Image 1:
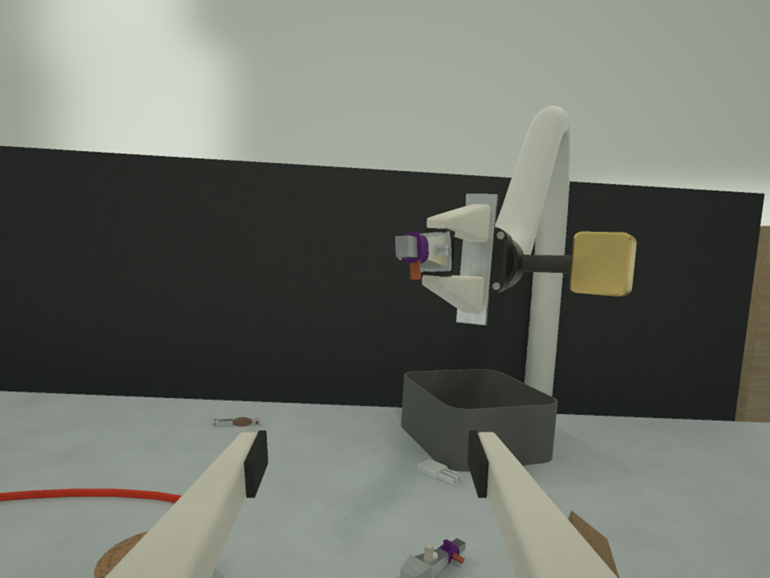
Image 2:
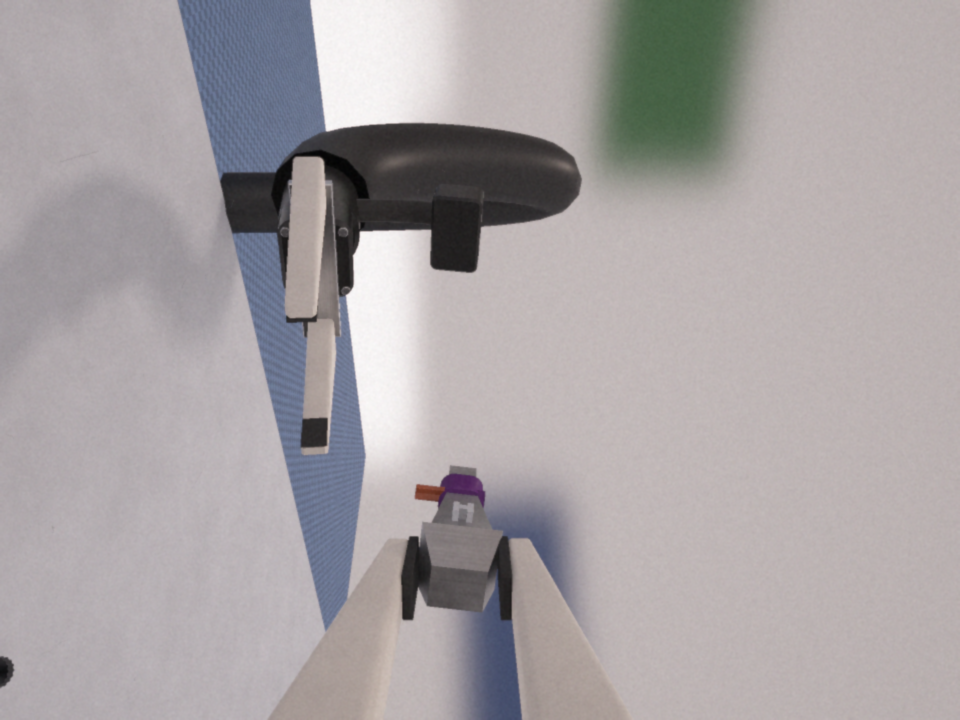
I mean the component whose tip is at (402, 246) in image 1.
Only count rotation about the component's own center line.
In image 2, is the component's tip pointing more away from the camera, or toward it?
Away
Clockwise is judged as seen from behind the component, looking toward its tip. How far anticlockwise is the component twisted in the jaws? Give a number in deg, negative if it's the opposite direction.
-7
